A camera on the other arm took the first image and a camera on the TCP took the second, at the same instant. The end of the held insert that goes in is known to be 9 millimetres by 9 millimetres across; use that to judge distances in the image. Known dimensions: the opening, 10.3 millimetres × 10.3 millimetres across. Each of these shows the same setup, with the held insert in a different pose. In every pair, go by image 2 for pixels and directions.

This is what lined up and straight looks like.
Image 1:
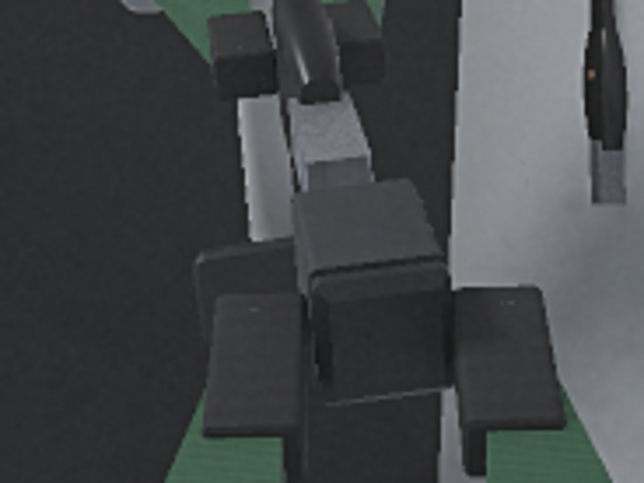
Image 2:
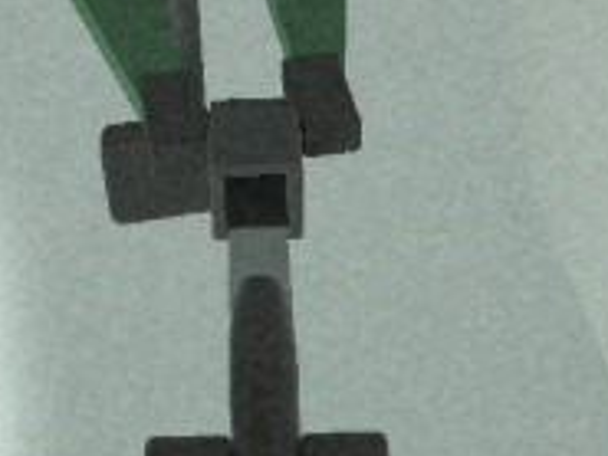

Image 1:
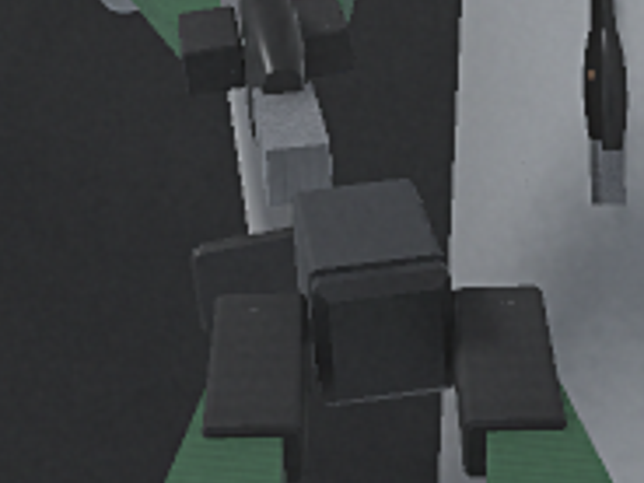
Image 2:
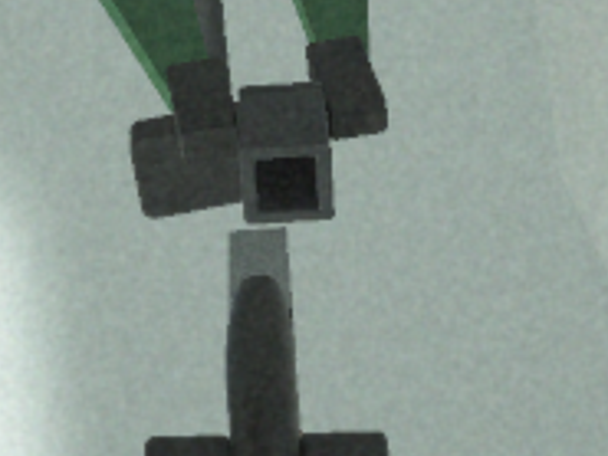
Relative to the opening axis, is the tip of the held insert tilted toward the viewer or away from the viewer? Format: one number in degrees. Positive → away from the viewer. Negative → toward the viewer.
0

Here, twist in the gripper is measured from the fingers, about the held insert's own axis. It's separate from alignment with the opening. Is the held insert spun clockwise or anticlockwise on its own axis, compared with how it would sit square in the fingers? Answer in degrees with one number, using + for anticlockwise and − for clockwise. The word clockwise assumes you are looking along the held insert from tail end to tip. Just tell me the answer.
3

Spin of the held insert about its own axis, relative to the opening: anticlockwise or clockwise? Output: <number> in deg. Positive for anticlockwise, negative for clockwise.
1
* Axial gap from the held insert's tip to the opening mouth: 19 mm

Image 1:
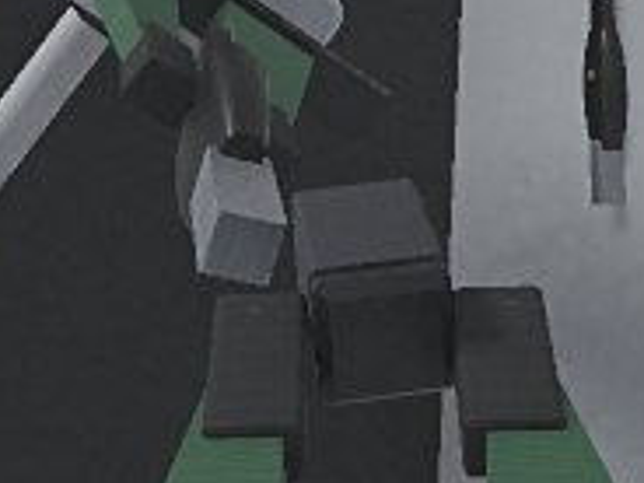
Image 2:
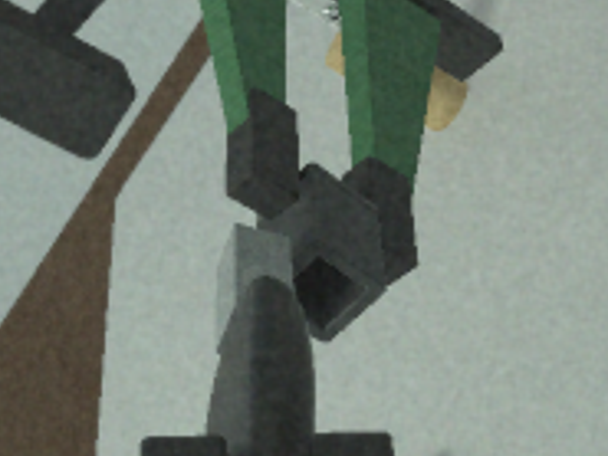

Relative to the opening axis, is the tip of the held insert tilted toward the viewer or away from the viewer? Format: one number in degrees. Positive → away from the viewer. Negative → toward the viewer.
3

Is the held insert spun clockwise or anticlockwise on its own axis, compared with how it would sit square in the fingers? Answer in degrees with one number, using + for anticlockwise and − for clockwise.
-20

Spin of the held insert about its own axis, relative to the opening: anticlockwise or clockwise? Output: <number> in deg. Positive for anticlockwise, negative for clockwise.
21
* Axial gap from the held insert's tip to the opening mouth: 1 mm
